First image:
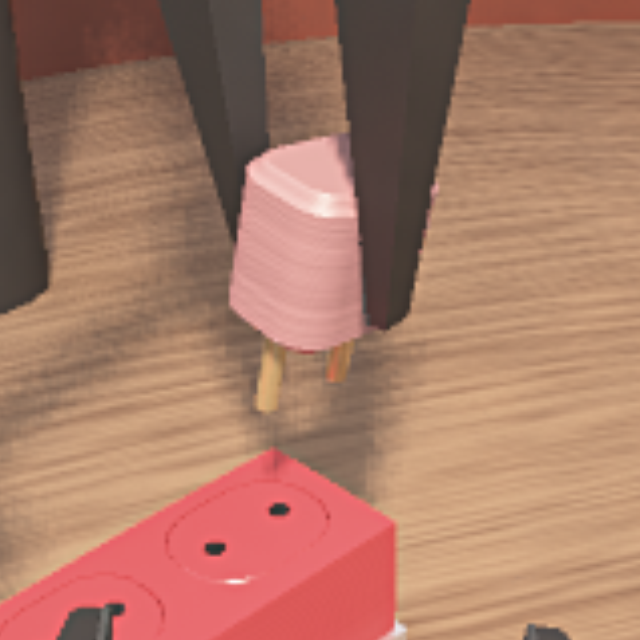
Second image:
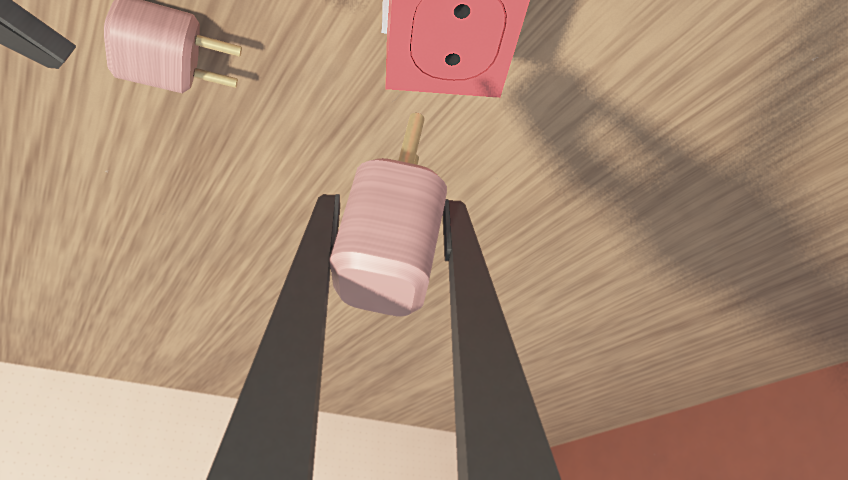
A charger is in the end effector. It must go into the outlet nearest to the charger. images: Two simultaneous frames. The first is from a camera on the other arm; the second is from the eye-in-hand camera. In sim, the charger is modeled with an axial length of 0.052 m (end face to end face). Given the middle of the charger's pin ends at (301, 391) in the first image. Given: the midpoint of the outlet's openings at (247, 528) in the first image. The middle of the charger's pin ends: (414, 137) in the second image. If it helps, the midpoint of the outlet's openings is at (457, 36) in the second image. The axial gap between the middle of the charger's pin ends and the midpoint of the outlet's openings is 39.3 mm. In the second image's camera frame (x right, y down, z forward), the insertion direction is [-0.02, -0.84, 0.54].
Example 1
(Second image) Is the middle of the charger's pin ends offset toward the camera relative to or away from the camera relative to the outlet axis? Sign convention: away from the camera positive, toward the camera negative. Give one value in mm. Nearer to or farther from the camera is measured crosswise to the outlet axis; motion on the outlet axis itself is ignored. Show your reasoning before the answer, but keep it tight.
The second image: leading end at (414, 137), outlet at (457, 36)
The first image: leading end at (301, 391), outlet at (247, 528)
Let g be the gap along the axis, d the offset away from the second image's camera, and s the offset to the right in the second image
s ≈ -14.5 mm
In the second image it looks 27.2 mm out along the axis: 0.62 g + 0.78 d + 0.05 s = 27.2
In the first image it looks 13.5 mm across the axis (right is positive): 0.7 d - 0.71 s = 13.5
Solving: g = 39.3 mm, d = 4.6 mm
=> +4.6
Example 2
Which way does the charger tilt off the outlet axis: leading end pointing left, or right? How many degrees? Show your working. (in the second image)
Leading end at (414, 137)
50 mm back along its center line: (377, 287)
If it were straight, that would be at (416, 284)
The difference has a component of 39.6 px left
At about 3.89 px/mm, that's 39.6 / 3.89 = 10.2 mm
Its back end leans asin(10.2 / 50) = 12° that way, so its leading end points right
=> 12° right
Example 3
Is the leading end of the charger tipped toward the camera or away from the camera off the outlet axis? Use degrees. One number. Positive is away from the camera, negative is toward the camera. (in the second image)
-3
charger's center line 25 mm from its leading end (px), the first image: (321, 287)
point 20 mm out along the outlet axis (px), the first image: (240, 457)
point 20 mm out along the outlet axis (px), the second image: (460, 78)
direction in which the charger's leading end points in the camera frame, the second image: [0.19, -0.86, 0.47]
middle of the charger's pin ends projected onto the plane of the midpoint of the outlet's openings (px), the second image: (414, 49)
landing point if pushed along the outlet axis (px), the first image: (310, 541)
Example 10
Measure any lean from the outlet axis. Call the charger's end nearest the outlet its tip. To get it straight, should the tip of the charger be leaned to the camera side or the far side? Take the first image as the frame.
Lean it 6° to the camera side.
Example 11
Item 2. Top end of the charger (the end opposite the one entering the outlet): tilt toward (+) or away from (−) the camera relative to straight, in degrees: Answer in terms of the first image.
6°
